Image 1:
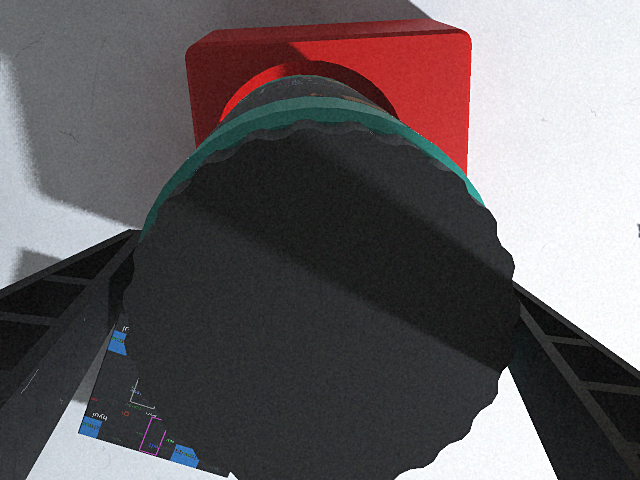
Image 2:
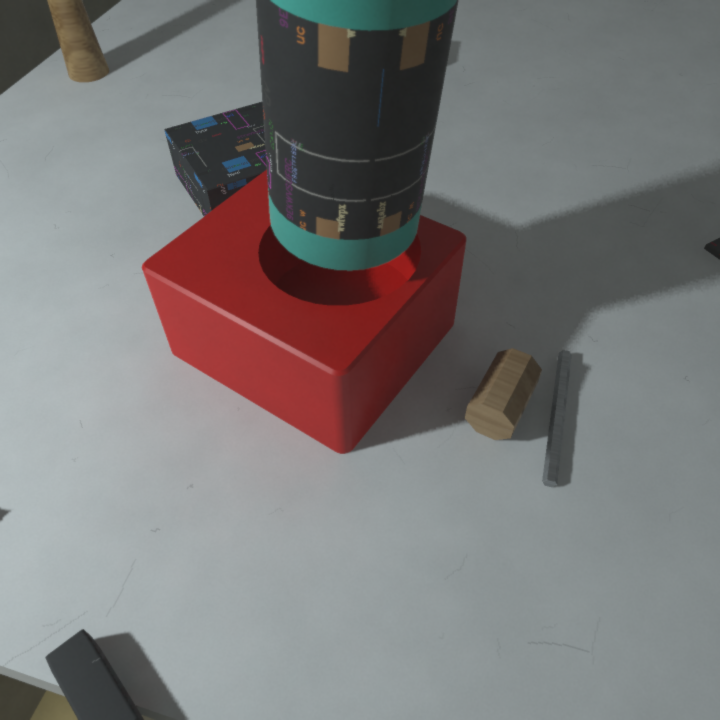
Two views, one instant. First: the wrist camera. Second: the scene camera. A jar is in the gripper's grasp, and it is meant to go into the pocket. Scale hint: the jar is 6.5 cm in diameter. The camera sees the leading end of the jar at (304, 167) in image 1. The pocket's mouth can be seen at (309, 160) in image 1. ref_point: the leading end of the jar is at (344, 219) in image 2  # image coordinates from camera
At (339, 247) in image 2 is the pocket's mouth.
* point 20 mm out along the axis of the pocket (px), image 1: (310, 175)
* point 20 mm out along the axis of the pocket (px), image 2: (338, 212)
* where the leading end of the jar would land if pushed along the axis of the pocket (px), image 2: (345, 246)
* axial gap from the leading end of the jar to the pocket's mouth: 15.6 mm
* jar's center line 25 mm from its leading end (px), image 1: (306, 181)
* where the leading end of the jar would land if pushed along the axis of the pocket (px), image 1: (304, 156)
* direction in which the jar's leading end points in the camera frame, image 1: [-0.04, -0.29, 0.96]
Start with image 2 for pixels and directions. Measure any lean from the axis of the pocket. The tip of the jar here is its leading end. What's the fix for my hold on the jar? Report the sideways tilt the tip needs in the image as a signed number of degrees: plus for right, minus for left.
4°
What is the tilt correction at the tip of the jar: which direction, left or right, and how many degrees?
Right, 4°
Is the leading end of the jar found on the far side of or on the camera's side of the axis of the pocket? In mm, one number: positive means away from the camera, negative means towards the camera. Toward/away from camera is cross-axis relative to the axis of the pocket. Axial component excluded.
+0.5
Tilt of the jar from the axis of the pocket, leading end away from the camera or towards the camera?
away
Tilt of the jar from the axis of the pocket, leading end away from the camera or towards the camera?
away
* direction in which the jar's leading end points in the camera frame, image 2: [-0.08, 0.58, 0.81]
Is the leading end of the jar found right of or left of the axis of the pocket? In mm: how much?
2.6 mm right
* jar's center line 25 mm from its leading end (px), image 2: (347, 173)
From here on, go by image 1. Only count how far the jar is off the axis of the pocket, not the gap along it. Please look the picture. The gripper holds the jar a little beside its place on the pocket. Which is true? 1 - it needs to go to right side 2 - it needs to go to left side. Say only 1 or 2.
1
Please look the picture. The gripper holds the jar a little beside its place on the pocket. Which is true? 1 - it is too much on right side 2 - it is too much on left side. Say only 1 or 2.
2
